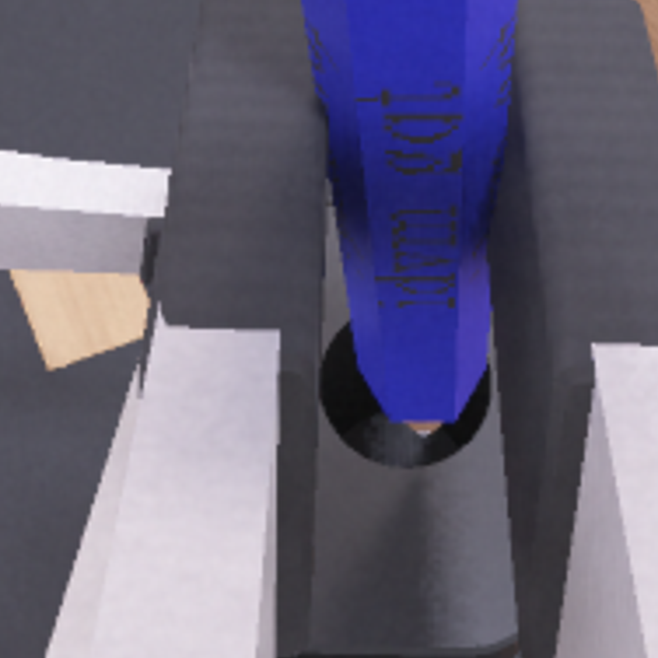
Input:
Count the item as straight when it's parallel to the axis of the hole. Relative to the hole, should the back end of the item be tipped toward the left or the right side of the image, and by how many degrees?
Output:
Toward the right side, 2 degrees
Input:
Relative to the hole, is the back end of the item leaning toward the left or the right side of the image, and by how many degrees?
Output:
Toward the left side, 2 degrees
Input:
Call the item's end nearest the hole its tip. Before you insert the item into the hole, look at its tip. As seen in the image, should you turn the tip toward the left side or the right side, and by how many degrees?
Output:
The left side, 2 degrees
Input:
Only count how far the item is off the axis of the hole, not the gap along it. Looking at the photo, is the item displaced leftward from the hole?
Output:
No
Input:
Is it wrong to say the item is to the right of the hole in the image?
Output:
No
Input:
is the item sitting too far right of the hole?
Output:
yes
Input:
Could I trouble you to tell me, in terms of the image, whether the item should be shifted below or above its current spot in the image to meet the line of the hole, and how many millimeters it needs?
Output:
Above, 5.6 mm
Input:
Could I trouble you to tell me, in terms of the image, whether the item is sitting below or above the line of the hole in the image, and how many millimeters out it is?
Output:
Below, 5.6 mm
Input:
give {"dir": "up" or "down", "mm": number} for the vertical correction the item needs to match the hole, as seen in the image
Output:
{"dir": "up", "mm": 5.6}
